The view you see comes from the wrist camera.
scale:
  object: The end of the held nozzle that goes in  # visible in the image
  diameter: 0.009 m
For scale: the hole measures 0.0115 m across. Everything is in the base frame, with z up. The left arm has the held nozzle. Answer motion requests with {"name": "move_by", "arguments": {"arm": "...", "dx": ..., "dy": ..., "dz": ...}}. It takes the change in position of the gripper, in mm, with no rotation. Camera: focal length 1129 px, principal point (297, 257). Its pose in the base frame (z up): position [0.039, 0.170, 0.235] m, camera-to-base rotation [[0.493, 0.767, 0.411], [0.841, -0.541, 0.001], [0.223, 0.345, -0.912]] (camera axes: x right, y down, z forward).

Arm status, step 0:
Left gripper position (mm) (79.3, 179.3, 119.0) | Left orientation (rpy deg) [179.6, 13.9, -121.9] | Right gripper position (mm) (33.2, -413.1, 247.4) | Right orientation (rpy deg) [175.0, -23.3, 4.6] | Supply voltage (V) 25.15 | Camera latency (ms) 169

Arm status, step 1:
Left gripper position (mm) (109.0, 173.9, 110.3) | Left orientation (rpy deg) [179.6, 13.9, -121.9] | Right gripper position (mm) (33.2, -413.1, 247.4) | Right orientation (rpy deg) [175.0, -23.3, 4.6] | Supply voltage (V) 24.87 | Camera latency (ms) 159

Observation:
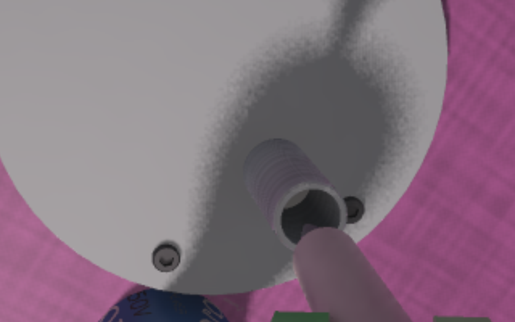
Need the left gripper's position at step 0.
(79.3, 179.3, 119.0)
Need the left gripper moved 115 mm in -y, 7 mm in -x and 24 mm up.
{"name": "move_by", "arguments": {"arm": "left", "dx": -7.0, "dy": -115.0, "dz": 24.0}}
